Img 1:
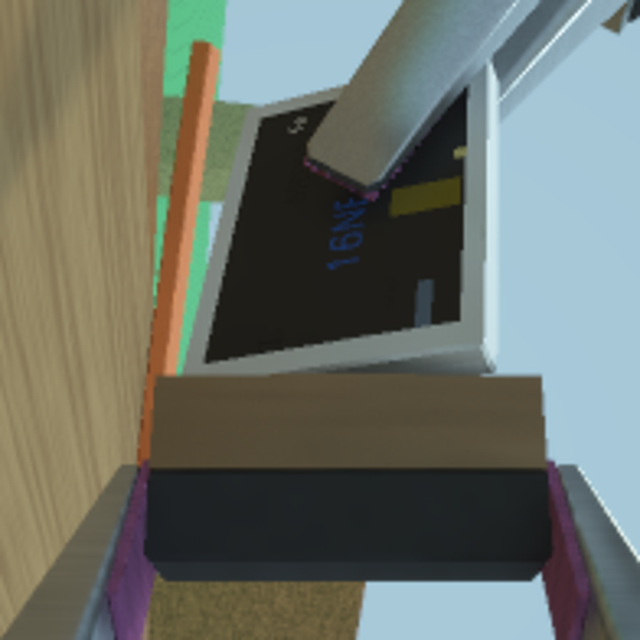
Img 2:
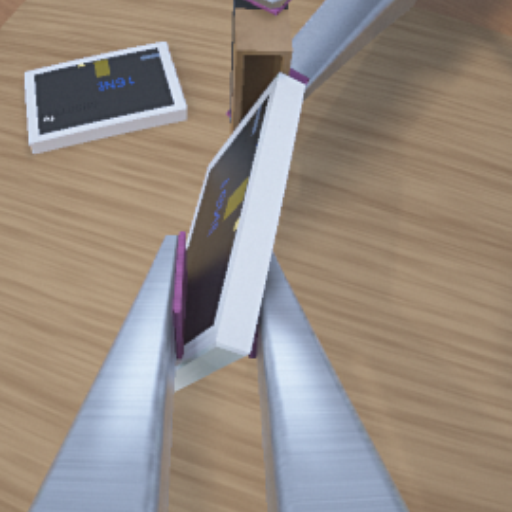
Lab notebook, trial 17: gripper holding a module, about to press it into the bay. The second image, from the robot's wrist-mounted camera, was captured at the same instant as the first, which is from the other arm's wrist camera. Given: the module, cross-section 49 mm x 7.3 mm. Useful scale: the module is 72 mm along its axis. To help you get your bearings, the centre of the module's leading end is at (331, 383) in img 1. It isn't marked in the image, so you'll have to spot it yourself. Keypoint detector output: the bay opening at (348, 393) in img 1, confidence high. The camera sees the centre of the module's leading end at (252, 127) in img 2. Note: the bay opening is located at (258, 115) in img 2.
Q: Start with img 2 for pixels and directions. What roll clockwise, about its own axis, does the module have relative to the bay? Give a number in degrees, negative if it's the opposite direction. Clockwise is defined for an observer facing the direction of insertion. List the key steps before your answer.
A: Across its leading end, its midline runs from (242, 122) to (262, 131)
Matched to the bay, that would run from (241, 125) to (263, 129)
So it's rolled about 21° clockwise
Final answer: 21

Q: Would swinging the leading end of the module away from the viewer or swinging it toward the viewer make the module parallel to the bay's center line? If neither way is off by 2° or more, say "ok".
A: Toward

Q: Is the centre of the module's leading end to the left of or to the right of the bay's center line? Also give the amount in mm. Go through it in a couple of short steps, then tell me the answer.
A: Leading end at (252, 127), bay at (258, 115)
Gap along the axis ≈ 2.2 mm
Pushed straight in, it lands at (252, 120)
Its miss has a component of 6.2 px to the left
Scale that way ≈ 3.61 px/mm
Offset = 6.2 / 3.61 = 1.7 mm
Final answer: Left, 1.7 mm

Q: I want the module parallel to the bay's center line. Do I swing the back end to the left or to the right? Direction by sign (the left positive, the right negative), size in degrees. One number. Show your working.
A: Leading end at (252, 127)
50 mm back along its center line: (211, 288)
If it were straight, that would be at (258, 300)
The difference has a component of 45.7 px to the left
At about 4.15 px/mm, that's 45.7 / 4.15 = 11.0 mm
Its back end leans asin(11.0 / 50) = 13° that way, so its leading end points to the right
Final answer: -13

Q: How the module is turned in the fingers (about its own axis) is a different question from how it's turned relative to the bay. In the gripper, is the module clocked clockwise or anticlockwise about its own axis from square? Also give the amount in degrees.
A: Clockwise, 22°

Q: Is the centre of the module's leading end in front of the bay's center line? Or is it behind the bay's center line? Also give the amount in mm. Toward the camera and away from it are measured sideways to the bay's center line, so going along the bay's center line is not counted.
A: Behind, 2.5 mm

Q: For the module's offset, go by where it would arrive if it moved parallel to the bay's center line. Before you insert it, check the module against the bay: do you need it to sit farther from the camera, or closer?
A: Closer
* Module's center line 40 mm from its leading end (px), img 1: (355, 201)
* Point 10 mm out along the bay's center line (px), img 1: (348, 332)
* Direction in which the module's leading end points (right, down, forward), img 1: [-0.09, 0.85, -0.52]
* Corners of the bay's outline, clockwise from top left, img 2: (245, 56), (282, 56), (268, 161), (238, 161)
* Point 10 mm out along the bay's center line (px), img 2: (259, 146)
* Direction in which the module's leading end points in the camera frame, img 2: [0.22, -0.87, 0.44]
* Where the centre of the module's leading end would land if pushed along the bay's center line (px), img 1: (331, 397)
